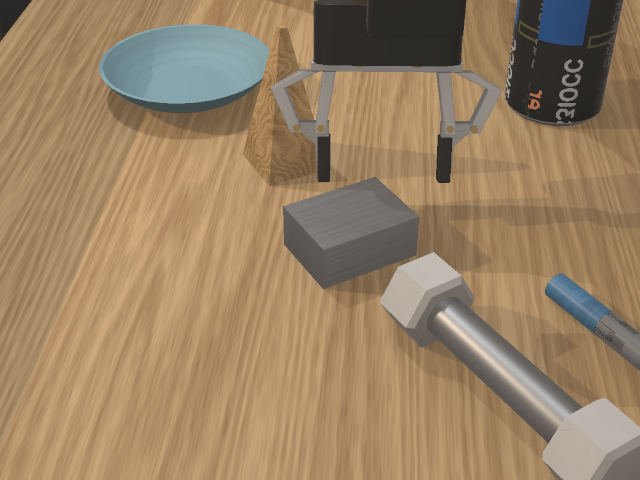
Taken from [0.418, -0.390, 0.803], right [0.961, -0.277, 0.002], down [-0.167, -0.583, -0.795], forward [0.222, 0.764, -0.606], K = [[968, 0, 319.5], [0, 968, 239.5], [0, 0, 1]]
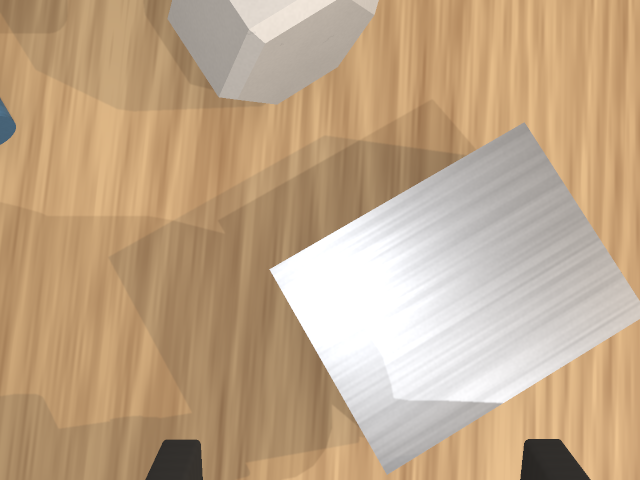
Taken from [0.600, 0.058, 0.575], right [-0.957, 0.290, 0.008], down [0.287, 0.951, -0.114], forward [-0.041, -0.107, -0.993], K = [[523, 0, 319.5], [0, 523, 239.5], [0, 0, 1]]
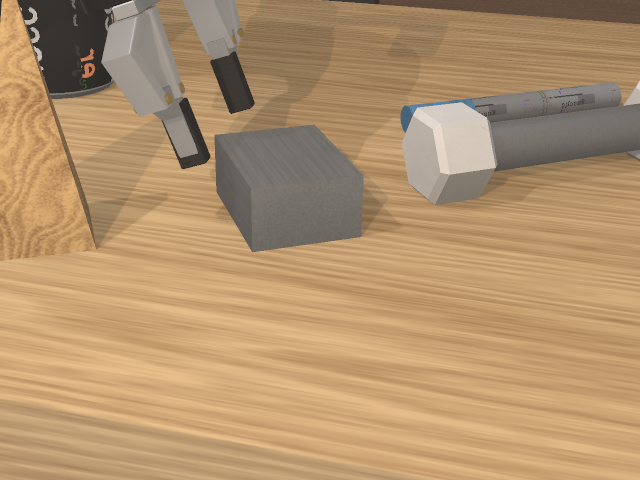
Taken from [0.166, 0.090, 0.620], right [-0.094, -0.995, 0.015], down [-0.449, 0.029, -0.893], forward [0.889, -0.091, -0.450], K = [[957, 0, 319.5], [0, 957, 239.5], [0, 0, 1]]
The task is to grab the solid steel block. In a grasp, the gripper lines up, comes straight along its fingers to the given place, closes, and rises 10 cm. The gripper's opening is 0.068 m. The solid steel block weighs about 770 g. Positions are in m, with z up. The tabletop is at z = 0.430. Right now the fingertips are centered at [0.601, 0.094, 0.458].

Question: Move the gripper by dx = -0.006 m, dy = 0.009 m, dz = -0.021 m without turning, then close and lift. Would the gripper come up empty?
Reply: Yes

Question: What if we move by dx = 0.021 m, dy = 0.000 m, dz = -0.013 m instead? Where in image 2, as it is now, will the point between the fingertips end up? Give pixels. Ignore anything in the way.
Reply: [271, 473]

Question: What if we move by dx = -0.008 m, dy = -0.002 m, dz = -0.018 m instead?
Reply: [383, 425]

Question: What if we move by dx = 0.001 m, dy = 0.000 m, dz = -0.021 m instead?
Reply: [350, 439]
